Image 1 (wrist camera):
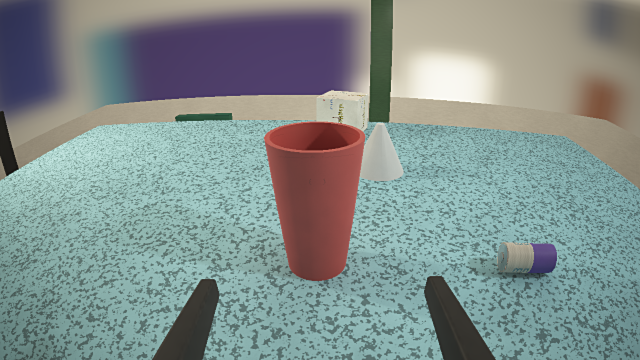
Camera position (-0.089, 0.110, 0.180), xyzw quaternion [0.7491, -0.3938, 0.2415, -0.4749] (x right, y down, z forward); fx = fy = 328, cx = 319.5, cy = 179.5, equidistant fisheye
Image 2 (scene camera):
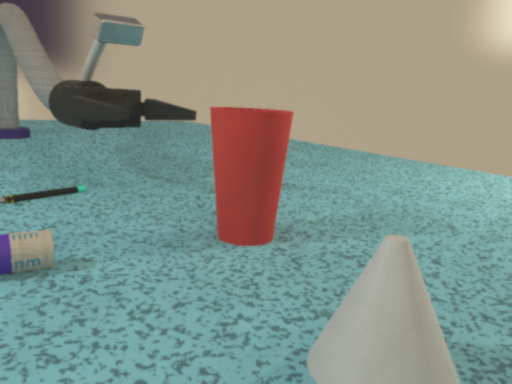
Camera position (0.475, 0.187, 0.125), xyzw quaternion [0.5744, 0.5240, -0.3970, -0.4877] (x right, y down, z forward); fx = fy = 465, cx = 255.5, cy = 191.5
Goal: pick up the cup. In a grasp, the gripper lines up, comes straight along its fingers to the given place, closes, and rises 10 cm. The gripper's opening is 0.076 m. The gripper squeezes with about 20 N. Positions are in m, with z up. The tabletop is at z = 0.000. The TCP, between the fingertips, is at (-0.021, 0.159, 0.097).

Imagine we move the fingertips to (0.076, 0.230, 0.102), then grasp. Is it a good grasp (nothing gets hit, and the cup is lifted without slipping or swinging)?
Yes.

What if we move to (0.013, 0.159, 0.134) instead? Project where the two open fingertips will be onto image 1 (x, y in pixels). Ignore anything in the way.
(269, 163) and (465, 162)

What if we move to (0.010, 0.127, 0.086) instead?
(336, 296) and (509, 281)
